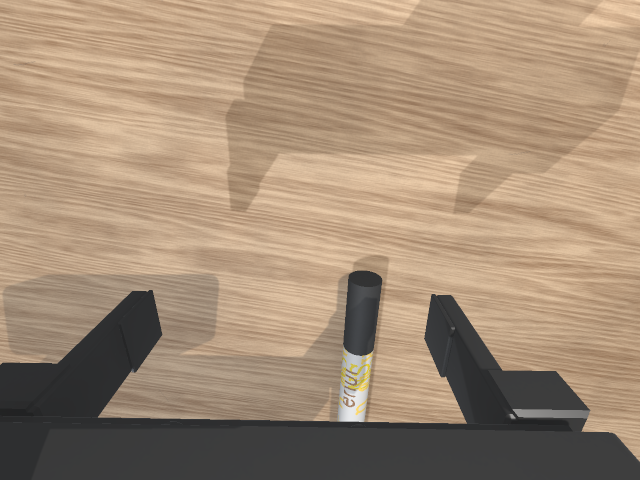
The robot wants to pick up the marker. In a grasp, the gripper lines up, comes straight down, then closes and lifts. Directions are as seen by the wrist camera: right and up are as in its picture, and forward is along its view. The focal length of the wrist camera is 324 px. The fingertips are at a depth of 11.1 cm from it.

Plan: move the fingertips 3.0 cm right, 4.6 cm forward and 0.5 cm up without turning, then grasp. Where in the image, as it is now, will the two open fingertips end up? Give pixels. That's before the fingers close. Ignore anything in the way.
(266, 281) and (457, 283)

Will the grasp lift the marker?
Yes.

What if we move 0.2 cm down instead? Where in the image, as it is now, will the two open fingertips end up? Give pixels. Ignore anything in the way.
(158, 318) and (427, 322)

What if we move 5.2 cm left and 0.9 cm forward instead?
(31, 307) and (279, 310)

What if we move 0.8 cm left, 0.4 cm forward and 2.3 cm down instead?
(141, 376) and (401, 380)

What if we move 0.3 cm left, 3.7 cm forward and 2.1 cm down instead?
(192, 340) and (395, 344)

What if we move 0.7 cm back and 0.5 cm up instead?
(148, 301) and (434, 305)

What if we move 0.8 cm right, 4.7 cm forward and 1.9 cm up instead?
(222, 252) and (410, 254)
